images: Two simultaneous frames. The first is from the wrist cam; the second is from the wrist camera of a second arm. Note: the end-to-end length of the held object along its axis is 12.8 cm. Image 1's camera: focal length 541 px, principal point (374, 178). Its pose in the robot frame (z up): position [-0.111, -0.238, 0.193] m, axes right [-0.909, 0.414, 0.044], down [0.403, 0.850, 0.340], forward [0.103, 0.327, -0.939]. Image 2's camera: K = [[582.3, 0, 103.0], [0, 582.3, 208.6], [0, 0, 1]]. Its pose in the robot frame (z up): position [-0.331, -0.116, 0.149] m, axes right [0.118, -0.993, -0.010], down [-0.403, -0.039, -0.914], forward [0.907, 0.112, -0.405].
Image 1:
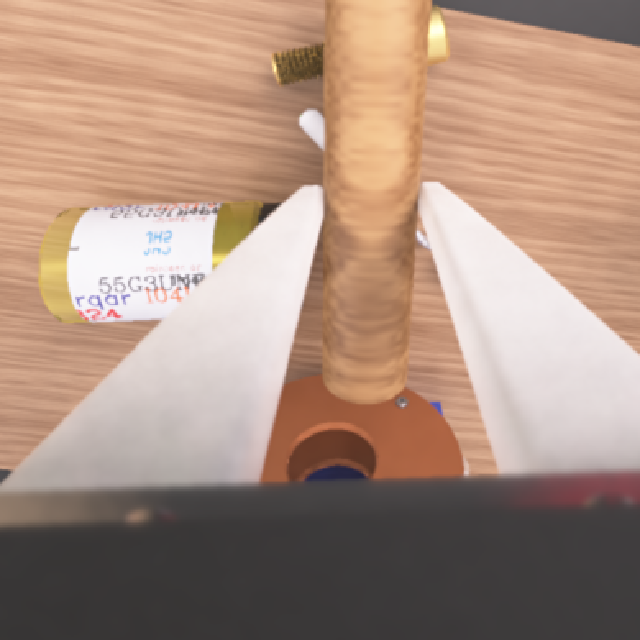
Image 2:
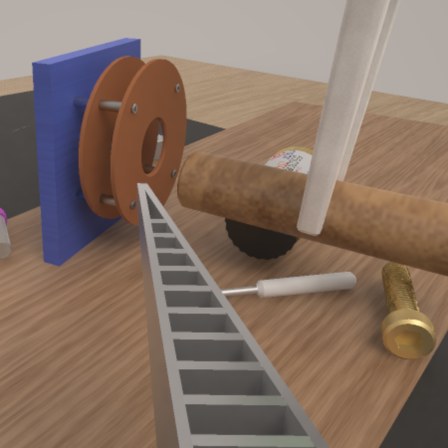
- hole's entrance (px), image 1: (331, 458)
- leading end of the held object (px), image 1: (364, 377)
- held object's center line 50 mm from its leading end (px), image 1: (369, 239)
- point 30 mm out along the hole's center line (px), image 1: (326, 384)
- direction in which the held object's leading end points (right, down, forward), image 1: [-0.04, 0.95, 0.31]
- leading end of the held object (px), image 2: (188, 178)
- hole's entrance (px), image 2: (154, 147)
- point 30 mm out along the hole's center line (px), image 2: (210, 156)
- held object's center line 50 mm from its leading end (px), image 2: (290, 202)
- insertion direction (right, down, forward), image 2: [-0.87, -0.19, 0.46]
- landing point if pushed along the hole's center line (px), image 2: (144, 170)
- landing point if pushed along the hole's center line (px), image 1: (366, 434)

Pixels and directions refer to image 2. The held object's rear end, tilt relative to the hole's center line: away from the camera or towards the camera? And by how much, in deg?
towards, 3°

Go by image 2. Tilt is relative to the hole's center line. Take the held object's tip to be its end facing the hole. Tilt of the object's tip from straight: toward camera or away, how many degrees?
Away, 3°

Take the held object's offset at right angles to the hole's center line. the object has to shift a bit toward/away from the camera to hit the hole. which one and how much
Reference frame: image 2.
away, 8 mm

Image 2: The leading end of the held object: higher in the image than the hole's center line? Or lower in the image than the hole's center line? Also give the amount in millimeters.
lower, 13 mm

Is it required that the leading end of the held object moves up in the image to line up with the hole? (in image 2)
yes

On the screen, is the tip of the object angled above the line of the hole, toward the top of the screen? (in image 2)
Yes

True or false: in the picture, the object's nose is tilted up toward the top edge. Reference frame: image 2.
True
